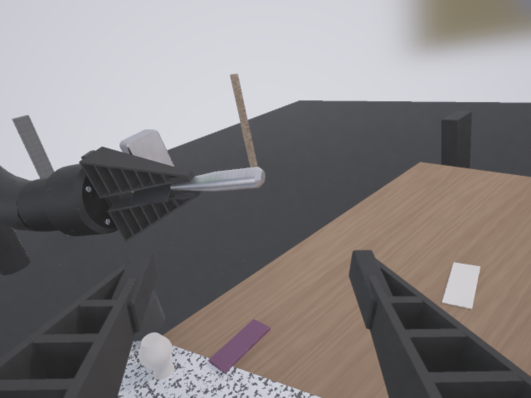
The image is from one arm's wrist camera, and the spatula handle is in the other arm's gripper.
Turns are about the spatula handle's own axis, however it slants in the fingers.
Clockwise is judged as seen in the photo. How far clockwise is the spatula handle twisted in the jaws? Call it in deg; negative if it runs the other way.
-27
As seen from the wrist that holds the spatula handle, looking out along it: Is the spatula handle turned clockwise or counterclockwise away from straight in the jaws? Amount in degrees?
27° clockwise
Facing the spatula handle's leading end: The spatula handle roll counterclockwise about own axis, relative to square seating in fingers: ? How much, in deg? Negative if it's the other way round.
27
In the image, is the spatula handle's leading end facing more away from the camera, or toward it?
toward
